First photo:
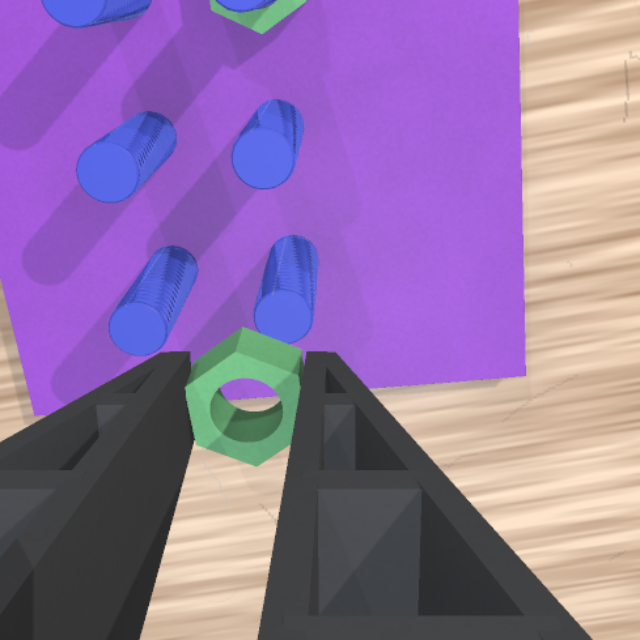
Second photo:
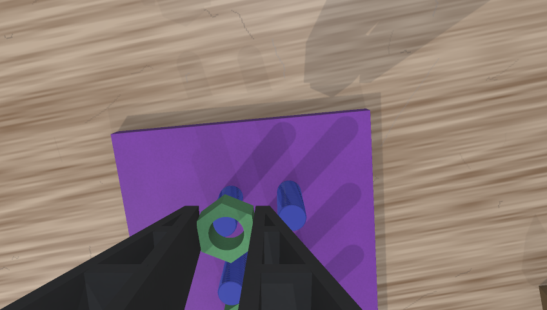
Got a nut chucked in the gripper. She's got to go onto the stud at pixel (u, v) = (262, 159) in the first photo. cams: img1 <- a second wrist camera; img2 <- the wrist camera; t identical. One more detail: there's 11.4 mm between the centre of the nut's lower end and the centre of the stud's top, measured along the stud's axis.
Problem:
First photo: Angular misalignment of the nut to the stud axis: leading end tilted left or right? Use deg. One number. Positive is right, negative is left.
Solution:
0
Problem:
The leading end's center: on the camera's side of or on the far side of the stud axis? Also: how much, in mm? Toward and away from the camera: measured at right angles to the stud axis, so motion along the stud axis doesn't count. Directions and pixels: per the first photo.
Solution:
30.5 mm to the far side
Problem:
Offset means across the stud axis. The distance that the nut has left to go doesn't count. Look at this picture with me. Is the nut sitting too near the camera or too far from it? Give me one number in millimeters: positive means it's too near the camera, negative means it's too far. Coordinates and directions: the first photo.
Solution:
-30.5 mm
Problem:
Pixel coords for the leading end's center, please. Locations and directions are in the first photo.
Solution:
[253, 381]
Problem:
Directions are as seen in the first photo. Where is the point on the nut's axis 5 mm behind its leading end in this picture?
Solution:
[249, 398]
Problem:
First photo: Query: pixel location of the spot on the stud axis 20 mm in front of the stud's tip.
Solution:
[247, 193]
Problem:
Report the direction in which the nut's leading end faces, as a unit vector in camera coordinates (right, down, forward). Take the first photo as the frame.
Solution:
[0.00, -0.32, 0.95]
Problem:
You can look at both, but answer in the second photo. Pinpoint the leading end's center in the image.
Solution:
[229, 222]
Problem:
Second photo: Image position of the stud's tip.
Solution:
[231, 293]
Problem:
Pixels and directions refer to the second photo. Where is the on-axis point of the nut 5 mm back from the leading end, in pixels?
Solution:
[227, 228]
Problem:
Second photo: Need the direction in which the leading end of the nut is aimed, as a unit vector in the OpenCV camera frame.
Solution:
[0.00, -0.22, 0.98]
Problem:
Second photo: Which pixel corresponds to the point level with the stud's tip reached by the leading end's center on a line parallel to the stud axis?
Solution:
[233, 209]
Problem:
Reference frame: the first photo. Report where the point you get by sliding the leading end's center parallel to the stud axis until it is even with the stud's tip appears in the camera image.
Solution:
[260, 348]
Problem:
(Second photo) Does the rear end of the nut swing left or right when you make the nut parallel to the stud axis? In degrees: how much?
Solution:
0°
